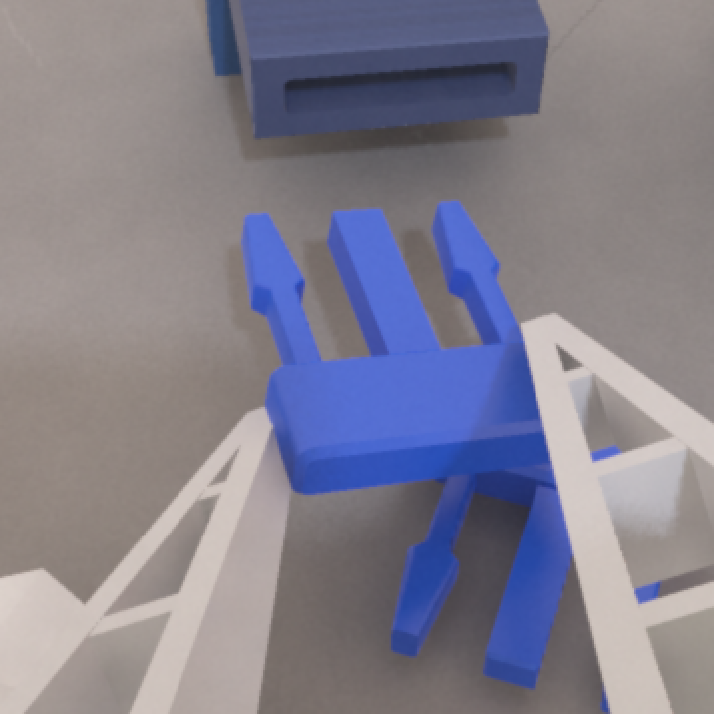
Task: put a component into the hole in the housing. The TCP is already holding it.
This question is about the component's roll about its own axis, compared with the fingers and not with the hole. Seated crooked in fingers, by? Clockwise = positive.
+27°
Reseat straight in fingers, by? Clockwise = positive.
-27°
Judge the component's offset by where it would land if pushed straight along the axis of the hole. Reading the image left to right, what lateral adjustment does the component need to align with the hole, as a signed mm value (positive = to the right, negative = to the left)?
+10.9 mm
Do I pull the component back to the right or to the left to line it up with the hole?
right
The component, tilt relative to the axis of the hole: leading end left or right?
left
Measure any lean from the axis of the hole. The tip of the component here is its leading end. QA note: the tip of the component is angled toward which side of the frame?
Left
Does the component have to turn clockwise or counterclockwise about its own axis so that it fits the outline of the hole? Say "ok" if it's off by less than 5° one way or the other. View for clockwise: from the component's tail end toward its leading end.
counterclockwise
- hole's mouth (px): (401, 87)
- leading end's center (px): (352, 223)
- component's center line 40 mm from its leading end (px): (448, 457)
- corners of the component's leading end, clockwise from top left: (245, 214), (460, 201), (452, 231), (240, 246)
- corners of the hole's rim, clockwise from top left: (283, 80), (517, 60), (513, 94), (284, 114)
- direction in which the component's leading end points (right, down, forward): [-0.32, -0.74, 0.60]
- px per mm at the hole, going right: 7.0
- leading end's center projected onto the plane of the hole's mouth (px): (323, 94)
